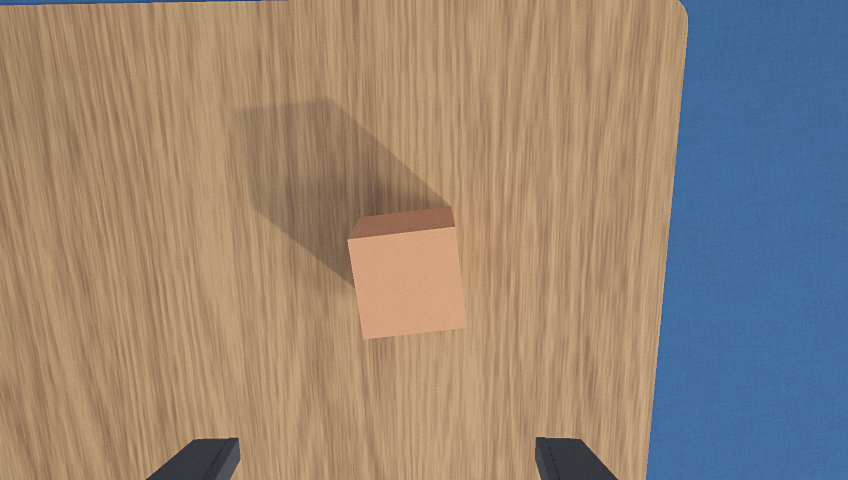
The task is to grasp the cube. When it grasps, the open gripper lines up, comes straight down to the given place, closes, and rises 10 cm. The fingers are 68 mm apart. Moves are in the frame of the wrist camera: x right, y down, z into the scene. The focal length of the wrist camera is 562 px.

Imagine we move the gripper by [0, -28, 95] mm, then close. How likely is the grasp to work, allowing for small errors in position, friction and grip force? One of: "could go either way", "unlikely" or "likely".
could go either way

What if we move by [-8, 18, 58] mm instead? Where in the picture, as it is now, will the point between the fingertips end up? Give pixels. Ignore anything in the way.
[373, 437]

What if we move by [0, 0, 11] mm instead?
[390, 431]

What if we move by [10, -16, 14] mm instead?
[429, 364]
